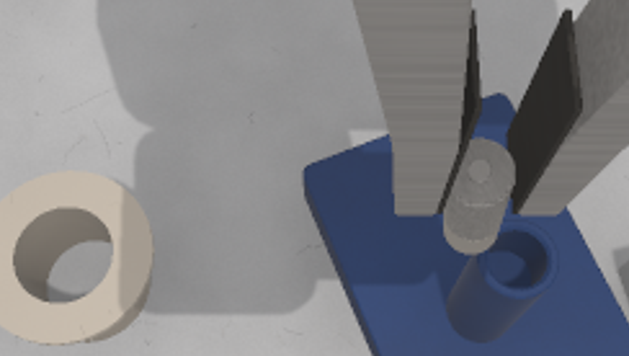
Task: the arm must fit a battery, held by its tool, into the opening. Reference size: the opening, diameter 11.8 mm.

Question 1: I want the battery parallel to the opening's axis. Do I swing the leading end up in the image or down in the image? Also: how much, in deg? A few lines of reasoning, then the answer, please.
Leading end at (470, 227)
30 mm back along its center line: (476, 193)
If it were straight, that would be at (498, 171)
The difference has a component of 20.4 px down in the image
At about 5.84 px/mm, that's 20.4 / 5.84 = 3.5 mm
Its top leans asin(3.5 / 30) = 7° that way, so its leading end points up in the image
Final answer: 7 deg down
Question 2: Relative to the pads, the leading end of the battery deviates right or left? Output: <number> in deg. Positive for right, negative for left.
7
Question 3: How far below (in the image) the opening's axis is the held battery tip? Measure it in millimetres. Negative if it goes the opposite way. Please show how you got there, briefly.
Leading end at (470, 227), opening at (518, 257)
Gap along the axis ≈ 5.0 mm
Pushed straight in, it lands at (466, 235)
Its miss has a component of 22.6 px up in the image
Scale that way ≈ 4.91 px/mm
Offset = 22.6 / 4.91 = 4.6 mm
Final answer: -4.6
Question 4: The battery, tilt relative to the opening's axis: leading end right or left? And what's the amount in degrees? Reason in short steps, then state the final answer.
Leading end at (470, 227)
30 mm back along its center line: (476, 193)
If it were straight, that would be at (498, 171)
The difference has a component of 23.8 px left
At about 6.2 px/mm, that's 23.8 / 6.2 = 3.8 mm
Its top leans asin(3.8 / 30) = 7° that way, so its leading end points right
Final answer: 7 deg right
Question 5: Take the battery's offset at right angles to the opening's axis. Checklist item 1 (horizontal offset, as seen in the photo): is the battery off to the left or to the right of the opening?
Left
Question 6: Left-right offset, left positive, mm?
9.9 mm
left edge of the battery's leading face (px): (444, 228)
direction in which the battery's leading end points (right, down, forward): [0.13, 0.25, 0.96]
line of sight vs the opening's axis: 20 deg
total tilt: 10 deg
